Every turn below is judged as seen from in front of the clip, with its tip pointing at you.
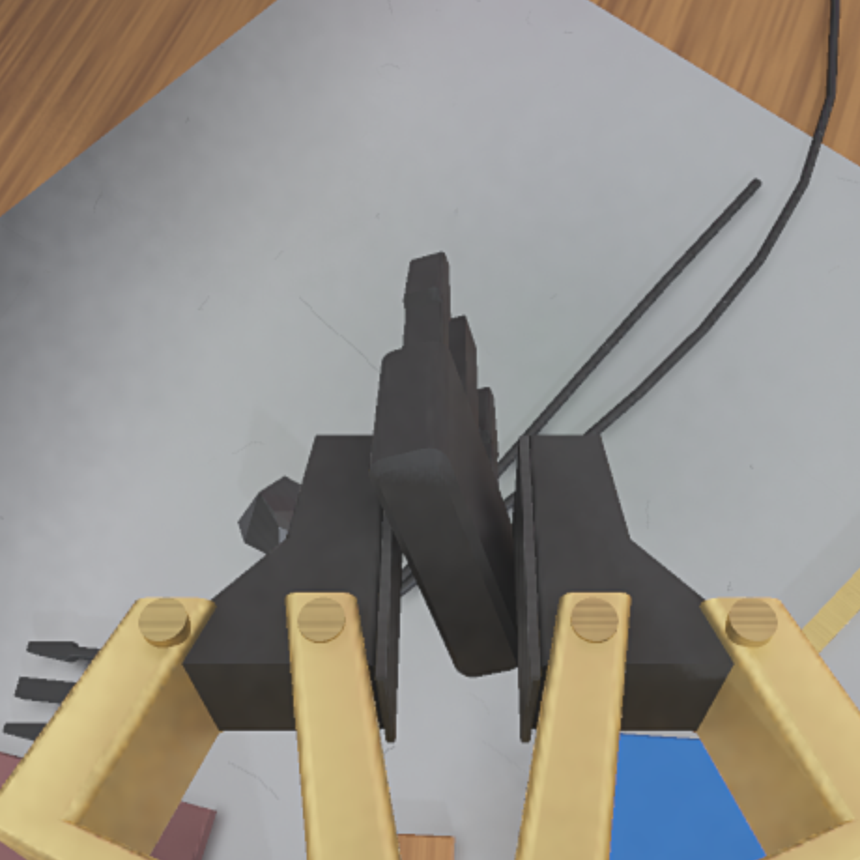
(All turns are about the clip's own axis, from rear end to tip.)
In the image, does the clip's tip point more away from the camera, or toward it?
Away
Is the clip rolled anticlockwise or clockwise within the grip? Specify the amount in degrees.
Clockwise, 16.8 degrees
